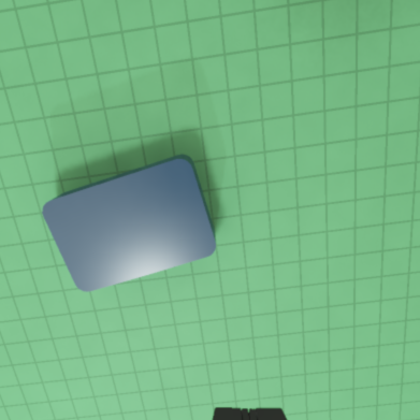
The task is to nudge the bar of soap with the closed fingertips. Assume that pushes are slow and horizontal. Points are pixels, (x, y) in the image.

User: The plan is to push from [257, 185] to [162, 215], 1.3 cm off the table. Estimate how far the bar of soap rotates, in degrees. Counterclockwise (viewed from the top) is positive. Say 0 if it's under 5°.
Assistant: 0
